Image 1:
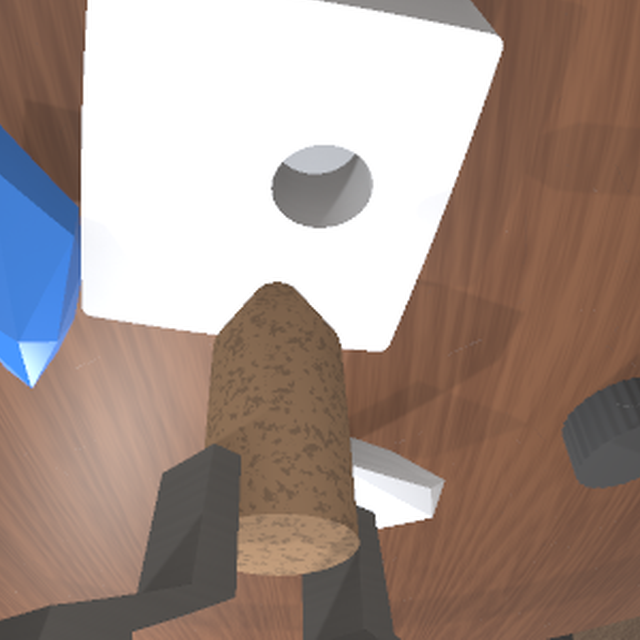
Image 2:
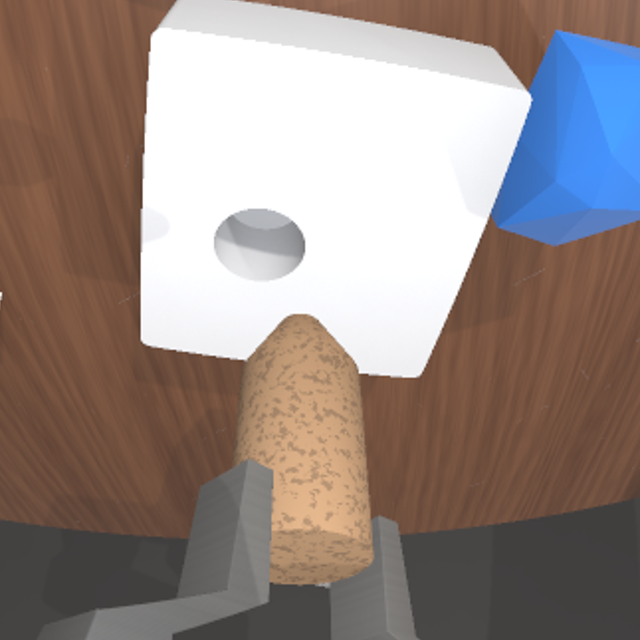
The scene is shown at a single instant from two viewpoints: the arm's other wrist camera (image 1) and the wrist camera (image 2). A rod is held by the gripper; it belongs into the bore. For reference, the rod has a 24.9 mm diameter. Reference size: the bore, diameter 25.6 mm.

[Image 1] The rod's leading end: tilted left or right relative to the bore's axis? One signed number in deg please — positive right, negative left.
0
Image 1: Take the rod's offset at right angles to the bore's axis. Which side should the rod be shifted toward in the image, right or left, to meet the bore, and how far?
Right, 11.8 mm
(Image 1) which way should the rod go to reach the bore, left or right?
right
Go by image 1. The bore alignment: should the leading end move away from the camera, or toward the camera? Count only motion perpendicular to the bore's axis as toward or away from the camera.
Toward
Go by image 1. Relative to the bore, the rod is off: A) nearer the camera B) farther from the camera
B
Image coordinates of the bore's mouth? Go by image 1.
(322, 188)
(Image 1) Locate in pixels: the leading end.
(276, 298)
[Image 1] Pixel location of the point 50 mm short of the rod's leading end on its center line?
(278, 512)
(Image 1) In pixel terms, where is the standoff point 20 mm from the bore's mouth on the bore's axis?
(328, 239)
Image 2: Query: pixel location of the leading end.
(300, 328)
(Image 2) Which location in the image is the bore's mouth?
(259, 246)
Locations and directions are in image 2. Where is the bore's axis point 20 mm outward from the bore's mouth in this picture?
(254, 295)
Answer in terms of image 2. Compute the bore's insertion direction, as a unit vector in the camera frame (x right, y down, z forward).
[0.00, -0.52, 0.85]
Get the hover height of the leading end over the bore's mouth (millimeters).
35.3 mm
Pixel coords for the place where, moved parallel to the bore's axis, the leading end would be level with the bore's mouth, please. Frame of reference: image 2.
(301, 236)
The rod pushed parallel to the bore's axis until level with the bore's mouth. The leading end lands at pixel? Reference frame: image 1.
(276, 200)
